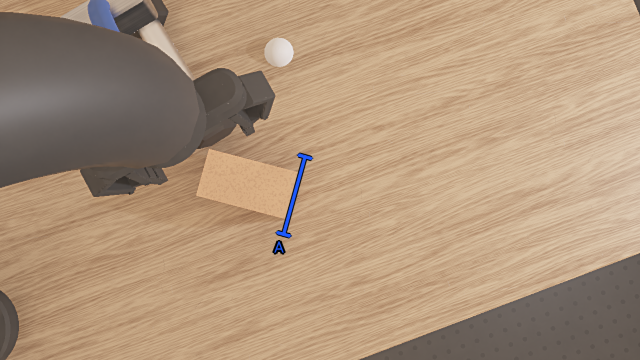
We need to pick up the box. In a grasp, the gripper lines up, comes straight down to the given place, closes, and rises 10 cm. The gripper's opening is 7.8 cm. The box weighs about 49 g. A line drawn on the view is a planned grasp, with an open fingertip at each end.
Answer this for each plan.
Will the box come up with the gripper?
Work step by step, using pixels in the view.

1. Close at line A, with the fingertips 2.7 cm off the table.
Open fingertips: [283, 234] and [305, 156]
Way in: clear.
The fingers overlap it by 2.2 cm from their tips.
Width at the pads: 4.5 cm
Once gripped, the pads press on it head-on.
Weight: about 49 g
Center of mass: [250, 185], 4.2 cm horizontally from the middle of where it's gripped
The pads can hold that.
Answer: Yes
